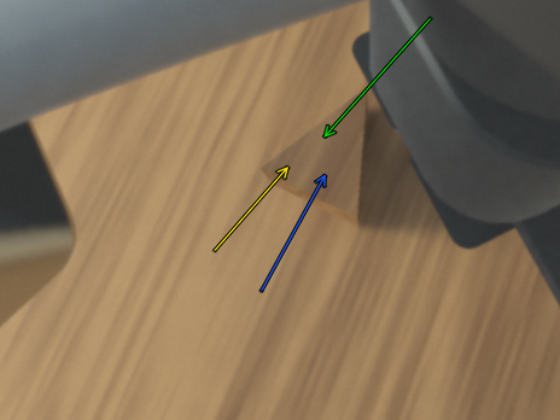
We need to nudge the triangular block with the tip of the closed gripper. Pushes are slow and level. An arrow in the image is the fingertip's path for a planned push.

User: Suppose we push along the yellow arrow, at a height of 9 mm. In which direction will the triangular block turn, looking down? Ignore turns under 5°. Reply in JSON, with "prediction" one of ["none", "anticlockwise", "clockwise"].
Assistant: {"prediction": "clockwise"}
